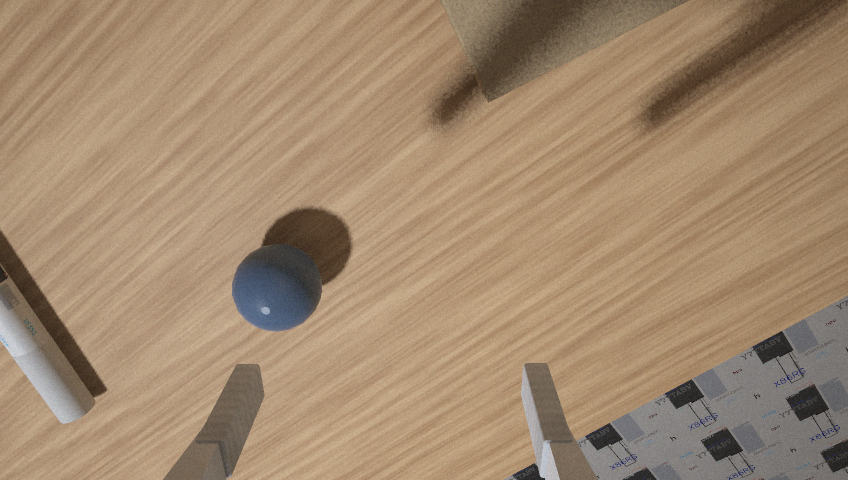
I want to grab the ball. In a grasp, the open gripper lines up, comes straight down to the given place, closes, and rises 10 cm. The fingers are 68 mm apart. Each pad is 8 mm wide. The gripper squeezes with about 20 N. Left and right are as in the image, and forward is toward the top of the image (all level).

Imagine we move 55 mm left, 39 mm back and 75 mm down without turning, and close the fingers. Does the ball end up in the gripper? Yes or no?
No

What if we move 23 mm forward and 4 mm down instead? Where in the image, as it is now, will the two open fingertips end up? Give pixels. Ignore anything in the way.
[255, 296] and [526, 295]

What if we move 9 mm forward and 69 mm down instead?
[312, 240] and [493, 239]

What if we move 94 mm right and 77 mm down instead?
[556, 252] and [729, 251]

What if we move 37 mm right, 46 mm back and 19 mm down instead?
[406, 452] and [612, 451]

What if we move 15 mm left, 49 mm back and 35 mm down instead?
[266, 423] and [453, 423]

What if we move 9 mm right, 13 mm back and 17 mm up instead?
[285, 471] and [566, 470]

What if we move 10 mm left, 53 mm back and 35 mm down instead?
[281, 433] and [467, 432]
